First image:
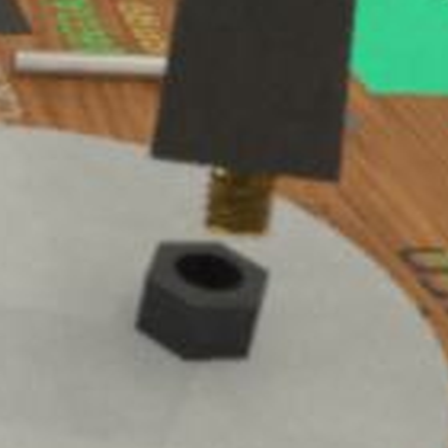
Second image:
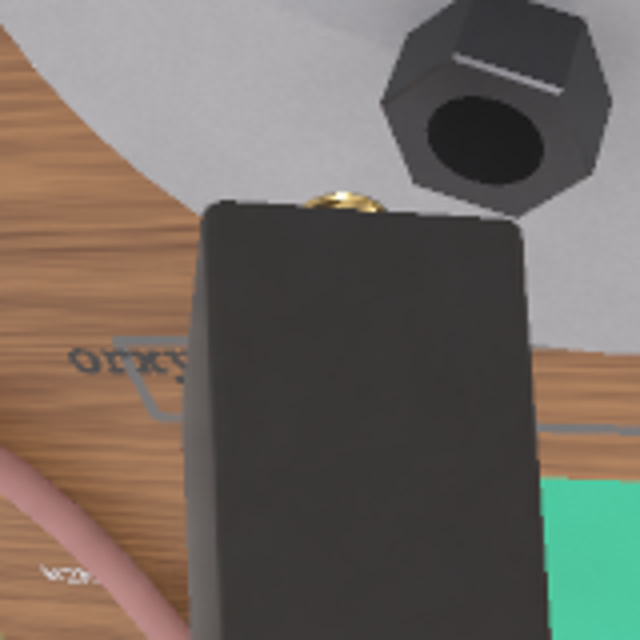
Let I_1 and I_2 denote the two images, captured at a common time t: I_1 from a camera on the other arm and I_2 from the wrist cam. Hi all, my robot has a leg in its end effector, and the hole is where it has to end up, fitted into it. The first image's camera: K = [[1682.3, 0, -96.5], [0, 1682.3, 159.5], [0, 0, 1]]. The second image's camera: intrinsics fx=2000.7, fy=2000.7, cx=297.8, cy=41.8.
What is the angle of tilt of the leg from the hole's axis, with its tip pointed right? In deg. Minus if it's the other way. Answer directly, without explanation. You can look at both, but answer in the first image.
+5
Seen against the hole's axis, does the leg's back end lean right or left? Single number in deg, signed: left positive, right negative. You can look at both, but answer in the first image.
+5
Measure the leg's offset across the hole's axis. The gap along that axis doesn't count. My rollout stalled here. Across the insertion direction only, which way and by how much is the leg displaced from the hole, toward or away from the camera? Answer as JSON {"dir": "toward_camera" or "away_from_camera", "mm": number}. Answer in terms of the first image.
{"dir": "toward_camera", "mm": 9.4}
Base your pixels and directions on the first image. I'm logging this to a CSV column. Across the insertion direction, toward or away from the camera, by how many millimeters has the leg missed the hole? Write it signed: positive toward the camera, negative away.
9.4
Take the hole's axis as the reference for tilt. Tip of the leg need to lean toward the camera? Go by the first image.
No
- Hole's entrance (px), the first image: (208, 271)
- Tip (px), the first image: (235, 230)
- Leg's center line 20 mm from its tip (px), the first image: (254, 91)
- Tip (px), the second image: (340, 231)
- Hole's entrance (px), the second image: (484, 141)
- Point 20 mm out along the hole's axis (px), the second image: (431, 304)
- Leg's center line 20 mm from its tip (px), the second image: (350, 408)
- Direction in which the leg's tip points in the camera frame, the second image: [-0.02, -0.62, 0.78]
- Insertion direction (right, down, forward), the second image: [0.29, -0.63, 0.72]
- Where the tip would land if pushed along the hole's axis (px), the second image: (380, 129)
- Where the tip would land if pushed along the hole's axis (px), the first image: (216, 307)
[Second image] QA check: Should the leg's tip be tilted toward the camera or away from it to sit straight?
The tip should be tilted 7° toward the camera.
